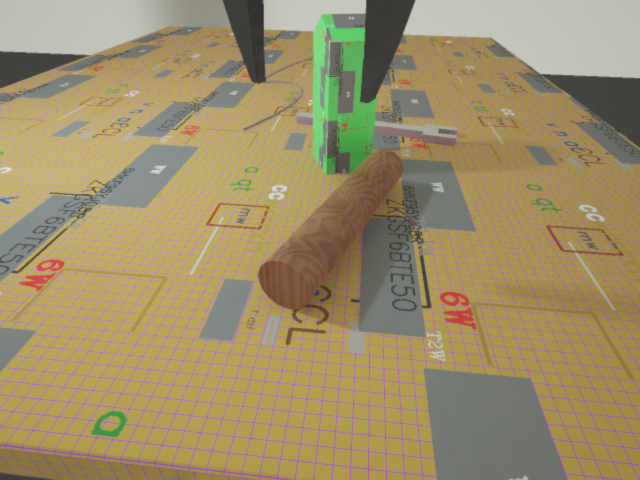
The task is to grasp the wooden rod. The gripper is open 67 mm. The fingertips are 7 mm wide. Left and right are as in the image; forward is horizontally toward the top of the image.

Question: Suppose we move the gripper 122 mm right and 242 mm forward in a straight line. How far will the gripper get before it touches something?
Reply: About 150 mm
